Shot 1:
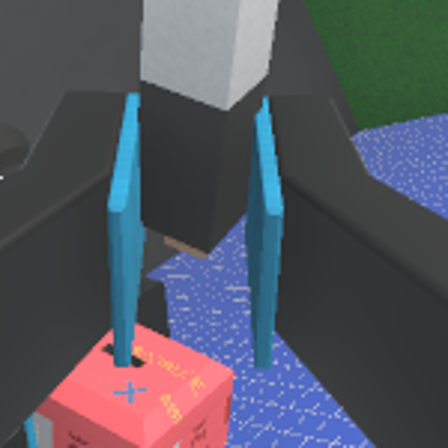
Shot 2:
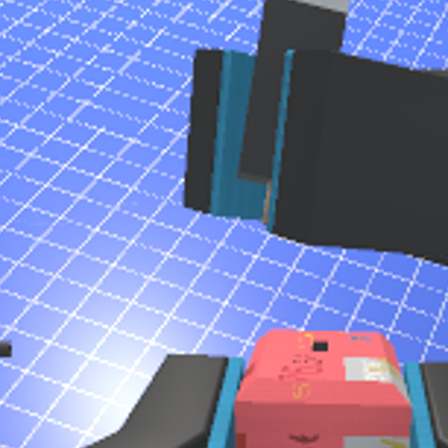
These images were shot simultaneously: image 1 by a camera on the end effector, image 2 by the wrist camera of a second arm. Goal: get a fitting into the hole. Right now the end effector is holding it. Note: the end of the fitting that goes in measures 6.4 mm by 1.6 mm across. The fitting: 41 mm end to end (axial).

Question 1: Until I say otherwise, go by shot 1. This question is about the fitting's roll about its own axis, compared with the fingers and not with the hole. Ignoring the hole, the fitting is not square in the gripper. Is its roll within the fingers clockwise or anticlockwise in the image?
Clockwise
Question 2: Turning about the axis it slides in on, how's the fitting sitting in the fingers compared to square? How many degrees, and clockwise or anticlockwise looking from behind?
29.1 degrees clockwise
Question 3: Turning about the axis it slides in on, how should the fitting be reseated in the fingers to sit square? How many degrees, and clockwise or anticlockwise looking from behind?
29.1 degrees anticlockwise
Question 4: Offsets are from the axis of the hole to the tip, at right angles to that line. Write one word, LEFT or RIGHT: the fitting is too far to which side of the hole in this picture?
RIGHT
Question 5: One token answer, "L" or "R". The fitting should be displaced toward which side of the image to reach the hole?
L
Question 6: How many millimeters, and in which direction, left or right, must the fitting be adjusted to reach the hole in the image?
7.9 mm, left
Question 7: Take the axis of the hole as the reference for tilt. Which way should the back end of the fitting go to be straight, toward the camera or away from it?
Away from the camera, by 11.6°.
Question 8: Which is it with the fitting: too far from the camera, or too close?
Too far from the camera, 3.7 mm.
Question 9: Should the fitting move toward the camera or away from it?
toward
